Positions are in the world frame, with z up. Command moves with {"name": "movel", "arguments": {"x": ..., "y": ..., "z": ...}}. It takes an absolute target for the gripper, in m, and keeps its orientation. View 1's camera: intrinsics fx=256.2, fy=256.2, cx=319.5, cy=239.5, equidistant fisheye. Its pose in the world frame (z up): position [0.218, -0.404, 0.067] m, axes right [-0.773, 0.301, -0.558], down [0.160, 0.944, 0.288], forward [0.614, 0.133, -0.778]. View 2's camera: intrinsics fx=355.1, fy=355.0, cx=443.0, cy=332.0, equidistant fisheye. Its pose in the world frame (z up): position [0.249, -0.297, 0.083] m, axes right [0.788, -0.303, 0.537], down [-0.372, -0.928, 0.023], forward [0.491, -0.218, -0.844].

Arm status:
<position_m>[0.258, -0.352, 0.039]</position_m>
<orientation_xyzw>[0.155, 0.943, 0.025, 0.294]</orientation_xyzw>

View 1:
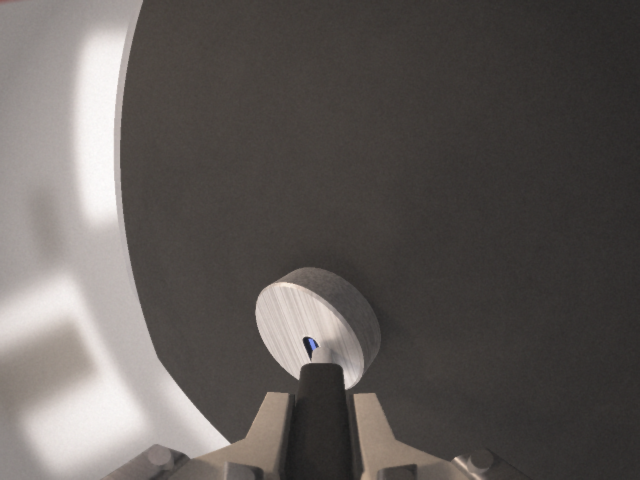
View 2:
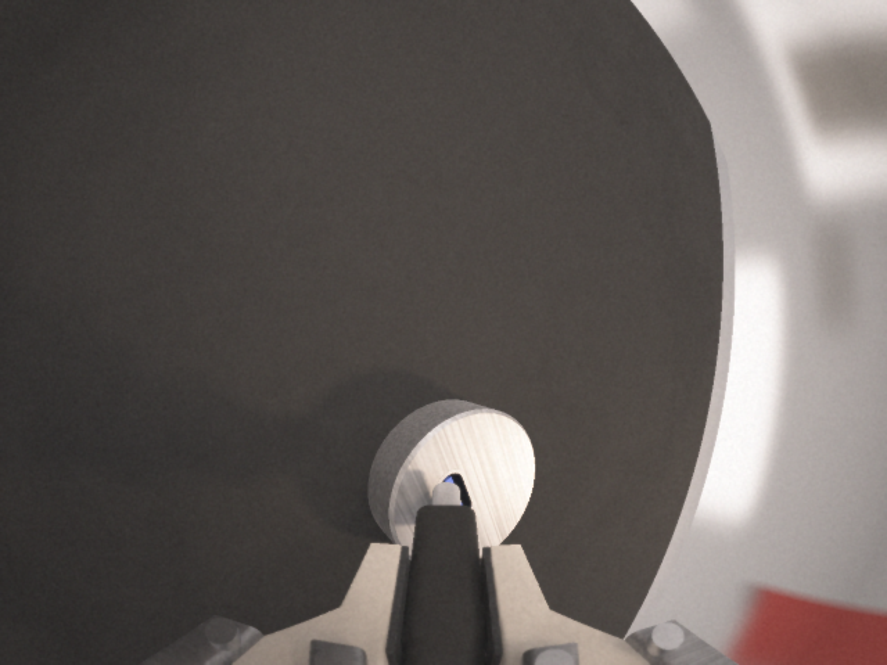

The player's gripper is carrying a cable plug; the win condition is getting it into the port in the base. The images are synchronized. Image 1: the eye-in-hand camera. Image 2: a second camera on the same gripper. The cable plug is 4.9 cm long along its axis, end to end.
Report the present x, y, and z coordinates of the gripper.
[0.258, -0.352, 0.039]
